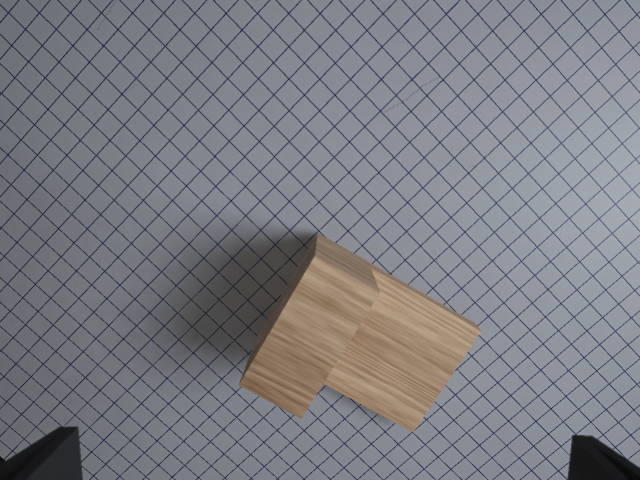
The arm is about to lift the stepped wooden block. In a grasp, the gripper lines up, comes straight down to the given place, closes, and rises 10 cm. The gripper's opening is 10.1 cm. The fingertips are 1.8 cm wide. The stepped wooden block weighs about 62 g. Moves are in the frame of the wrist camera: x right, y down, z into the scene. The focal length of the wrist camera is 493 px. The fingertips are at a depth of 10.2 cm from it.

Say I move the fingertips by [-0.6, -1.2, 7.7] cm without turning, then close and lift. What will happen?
It's held firmly, and lifts cleanly.

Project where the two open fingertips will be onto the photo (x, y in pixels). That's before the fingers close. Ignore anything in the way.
[167, 336] and [445, 340]

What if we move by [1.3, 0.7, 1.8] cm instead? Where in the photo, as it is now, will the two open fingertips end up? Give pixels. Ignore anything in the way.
[169, 460] and [584, 467]
